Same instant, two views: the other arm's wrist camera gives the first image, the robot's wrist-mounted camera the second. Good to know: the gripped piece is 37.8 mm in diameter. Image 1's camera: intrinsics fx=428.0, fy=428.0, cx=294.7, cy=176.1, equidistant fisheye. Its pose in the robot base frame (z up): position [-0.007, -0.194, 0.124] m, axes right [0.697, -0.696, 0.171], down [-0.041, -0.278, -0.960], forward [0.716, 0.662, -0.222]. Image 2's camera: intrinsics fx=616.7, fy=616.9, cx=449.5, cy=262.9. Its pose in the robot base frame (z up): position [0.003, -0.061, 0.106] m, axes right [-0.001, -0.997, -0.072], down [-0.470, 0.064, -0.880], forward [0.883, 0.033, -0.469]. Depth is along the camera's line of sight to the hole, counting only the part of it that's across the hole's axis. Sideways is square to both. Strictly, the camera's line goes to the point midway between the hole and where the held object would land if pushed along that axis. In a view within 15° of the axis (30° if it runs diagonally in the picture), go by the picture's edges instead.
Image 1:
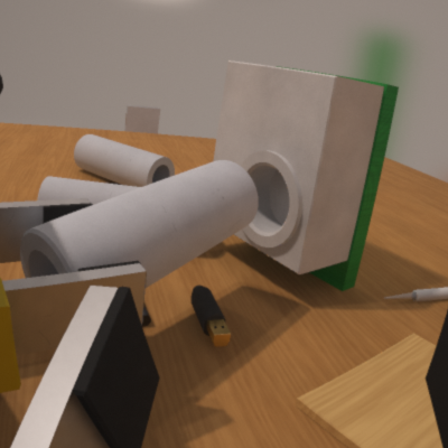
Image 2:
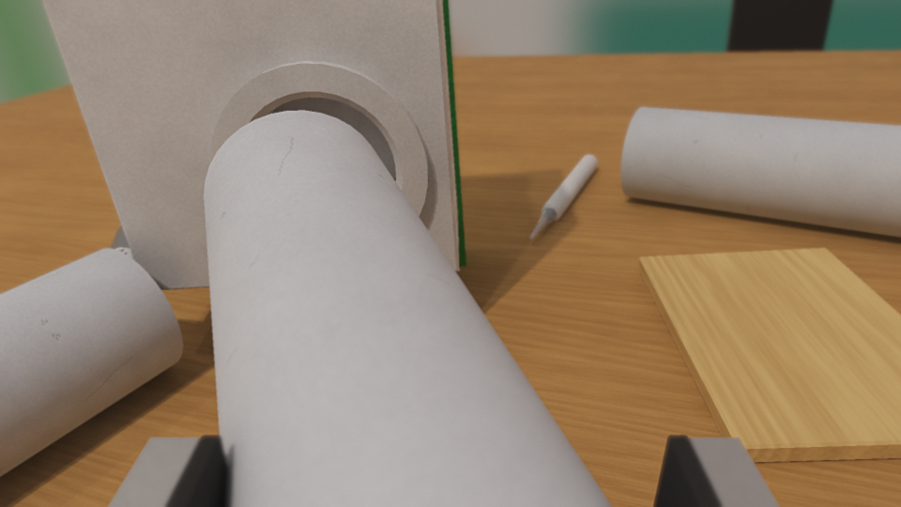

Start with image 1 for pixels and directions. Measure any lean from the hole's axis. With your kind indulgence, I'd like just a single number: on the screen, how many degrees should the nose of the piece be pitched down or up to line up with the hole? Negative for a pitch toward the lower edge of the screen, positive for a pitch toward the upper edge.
-13°
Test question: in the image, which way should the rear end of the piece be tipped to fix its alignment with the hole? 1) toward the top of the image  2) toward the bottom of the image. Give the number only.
1
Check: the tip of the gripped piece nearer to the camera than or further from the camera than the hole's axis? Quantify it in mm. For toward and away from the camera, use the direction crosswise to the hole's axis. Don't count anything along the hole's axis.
nearer, 3 mm
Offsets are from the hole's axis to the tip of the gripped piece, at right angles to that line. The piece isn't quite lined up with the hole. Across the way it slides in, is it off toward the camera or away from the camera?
toward
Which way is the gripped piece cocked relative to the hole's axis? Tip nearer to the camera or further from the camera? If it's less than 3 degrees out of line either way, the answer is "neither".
further
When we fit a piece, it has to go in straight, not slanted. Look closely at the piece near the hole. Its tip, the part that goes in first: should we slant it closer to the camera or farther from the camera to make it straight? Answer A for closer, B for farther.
A
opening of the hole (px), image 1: (263, 199)
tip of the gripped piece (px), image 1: (227, 195)
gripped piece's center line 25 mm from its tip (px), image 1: (197, 209)
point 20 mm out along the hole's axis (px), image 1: (235, 202)
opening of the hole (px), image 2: (320, 174)
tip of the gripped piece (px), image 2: (299, 197)
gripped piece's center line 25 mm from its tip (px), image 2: (319, 256)
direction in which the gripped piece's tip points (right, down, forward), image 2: [-0.34, -0.51, 0.79]
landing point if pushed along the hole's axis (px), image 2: (322, 156)
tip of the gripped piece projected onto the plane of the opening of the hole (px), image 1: (266, 192)
